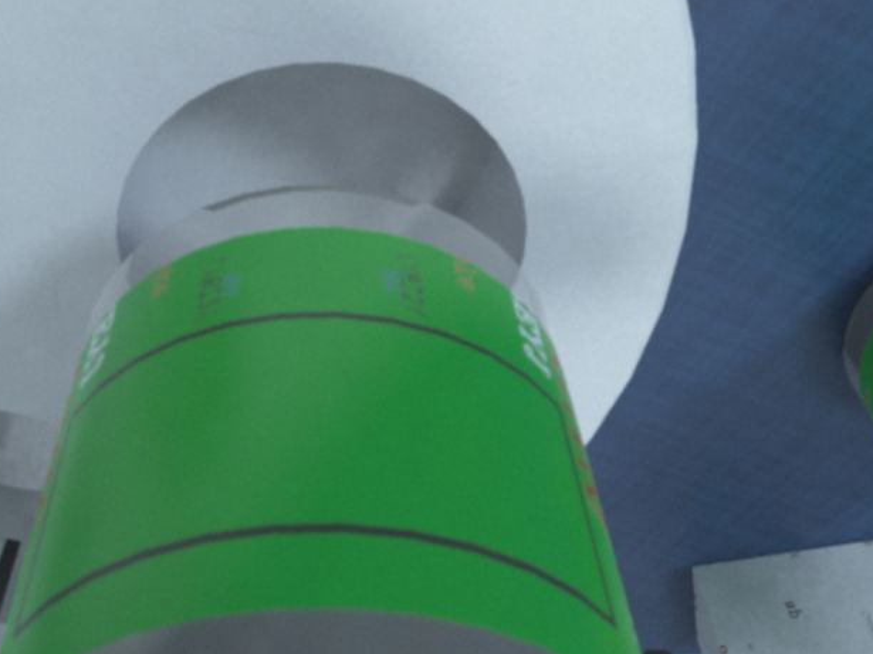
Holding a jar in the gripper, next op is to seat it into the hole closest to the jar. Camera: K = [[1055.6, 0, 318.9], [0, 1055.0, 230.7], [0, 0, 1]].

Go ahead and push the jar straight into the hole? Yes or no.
Yes. It's lined up and straight, so slide it straight in.
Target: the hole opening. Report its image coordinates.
(321, 246)
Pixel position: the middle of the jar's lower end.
(319, 367)
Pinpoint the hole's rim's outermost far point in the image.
(321, 394)
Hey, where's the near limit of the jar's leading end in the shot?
(318, 191)
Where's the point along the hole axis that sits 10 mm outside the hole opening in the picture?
(321, 298)
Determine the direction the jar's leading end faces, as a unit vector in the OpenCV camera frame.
[0.00, -0.58, 0.81]
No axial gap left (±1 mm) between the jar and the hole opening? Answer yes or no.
No
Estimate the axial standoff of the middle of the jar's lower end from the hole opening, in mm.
21.8
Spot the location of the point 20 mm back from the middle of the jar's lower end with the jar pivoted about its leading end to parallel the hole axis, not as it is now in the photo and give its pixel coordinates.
(319, 517)
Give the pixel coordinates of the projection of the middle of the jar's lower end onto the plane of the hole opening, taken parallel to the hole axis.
(319, 245)
